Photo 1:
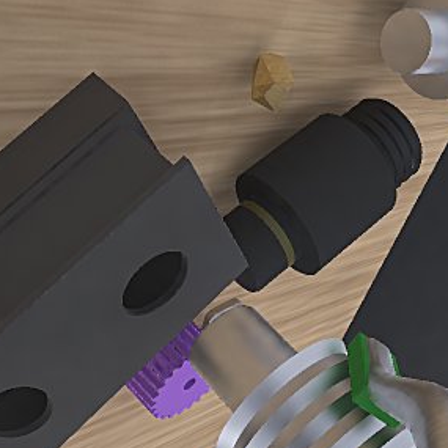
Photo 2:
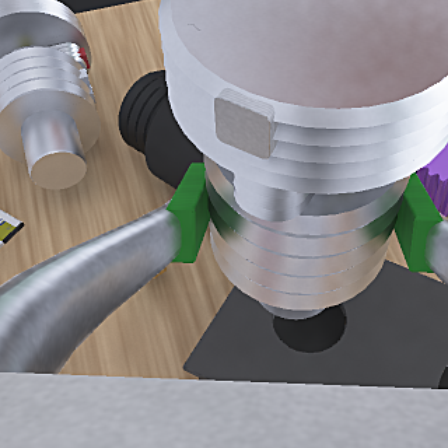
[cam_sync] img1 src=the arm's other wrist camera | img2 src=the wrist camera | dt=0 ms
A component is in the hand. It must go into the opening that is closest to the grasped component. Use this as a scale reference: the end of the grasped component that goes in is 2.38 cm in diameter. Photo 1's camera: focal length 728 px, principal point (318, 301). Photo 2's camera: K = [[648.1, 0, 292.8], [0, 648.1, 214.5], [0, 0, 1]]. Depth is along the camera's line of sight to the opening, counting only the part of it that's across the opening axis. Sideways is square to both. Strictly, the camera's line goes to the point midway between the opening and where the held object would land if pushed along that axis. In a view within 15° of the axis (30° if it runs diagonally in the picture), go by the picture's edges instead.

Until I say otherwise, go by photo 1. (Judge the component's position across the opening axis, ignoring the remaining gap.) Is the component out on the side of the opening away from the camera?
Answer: No
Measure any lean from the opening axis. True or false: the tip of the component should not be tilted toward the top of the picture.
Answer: True
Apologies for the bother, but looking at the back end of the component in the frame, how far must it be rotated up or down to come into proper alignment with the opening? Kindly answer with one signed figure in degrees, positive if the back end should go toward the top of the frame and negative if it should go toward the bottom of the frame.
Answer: +3°
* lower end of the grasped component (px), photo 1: (221, 335)
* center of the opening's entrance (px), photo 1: (156, 283)
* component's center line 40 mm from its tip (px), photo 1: (317, 438)
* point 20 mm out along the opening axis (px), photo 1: (198, 324)
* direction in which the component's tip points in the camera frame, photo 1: [-0.67, -0.65, 0.36]
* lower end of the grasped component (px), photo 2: (294, 284)
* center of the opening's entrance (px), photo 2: (309, 318)
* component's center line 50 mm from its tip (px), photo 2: (305, 170)
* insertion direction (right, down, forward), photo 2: [0.00, 0.60, 0.80]
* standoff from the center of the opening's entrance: 31.5 mm
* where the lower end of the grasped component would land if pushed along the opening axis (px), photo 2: (293, 334)
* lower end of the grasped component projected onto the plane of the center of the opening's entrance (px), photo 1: (152, 268)
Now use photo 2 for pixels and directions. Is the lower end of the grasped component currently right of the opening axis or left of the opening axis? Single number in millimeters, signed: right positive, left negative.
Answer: -5.1
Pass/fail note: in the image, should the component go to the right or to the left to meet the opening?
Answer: To the right
